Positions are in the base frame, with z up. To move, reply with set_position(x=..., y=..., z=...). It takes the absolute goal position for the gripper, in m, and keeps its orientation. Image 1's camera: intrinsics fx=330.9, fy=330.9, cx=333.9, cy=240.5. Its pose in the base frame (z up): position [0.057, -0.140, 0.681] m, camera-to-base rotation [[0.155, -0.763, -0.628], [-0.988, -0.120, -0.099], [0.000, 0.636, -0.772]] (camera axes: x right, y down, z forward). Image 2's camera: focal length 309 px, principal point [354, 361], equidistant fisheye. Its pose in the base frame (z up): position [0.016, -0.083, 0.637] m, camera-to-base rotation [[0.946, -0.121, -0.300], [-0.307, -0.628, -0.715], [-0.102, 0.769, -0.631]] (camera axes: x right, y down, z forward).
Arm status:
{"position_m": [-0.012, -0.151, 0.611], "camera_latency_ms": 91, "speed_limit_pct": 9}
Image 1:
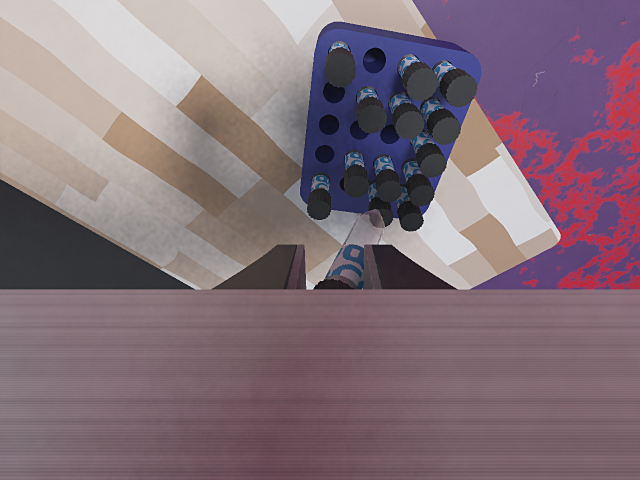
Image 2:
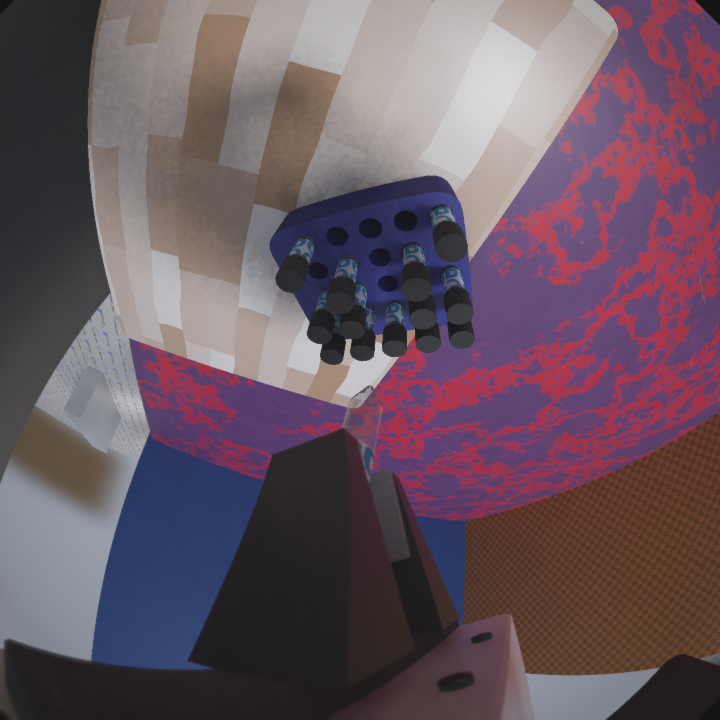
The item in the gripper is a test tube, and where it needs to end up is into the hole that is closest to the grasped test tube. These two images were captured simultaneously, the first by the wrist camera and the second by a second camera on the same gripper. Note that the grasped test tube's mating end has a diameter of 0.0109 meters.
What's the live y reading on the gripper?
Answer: -0.151
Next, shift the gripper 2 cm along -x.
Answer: set_position(x=-0.032, y=-0.151, z=0.611)
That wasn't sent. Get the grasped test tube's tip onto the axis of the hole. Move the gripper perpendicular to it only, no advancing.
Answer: set_position(x=-0.012, y=-0.150, z=0.611)
